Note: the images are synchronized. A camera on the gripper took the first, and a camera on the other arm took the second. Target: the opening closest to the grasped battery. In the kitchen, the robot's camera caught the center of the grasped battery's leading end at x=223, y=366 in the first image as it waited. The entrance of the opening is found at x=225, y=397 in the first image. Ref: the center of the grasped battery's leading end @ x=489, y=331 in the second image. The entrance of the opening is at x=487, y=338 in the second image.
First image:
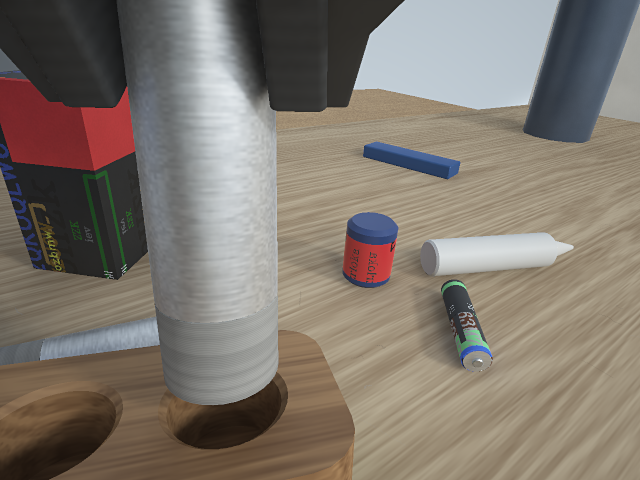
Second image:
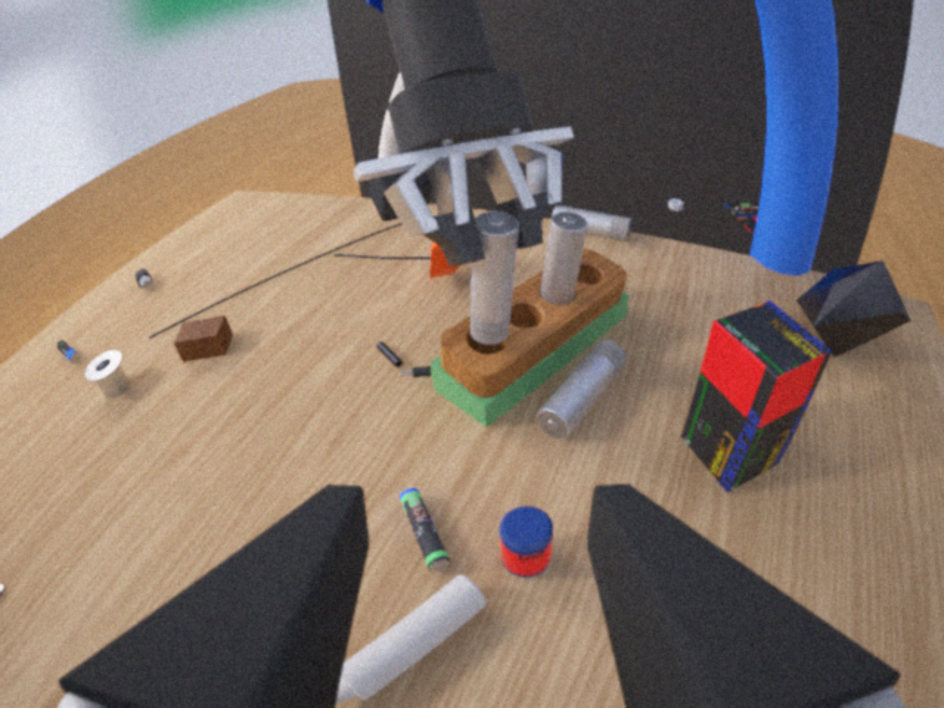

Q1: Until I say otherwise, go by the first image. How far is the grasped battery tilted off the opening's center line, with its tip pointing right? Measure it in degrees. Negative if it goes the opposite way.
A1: 0
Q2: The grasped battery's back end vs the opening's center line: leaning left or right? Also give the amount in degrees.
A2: 0°
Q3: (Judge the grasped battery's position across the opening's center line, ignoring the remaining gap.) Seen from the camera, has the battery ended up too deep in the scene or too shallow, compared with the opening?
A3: Too deep
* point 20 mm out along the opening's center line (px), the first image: x=218, y=306
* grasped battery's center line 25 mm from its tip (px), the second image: x=491, y=296
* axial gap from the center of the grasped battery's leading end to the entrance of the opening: 6.4 mm
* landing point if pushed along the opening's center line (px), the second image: x=488, y=339
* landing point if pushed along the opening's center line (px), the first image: x=225, y=394
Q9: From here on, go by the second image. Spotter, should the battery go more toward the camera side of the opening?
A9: No
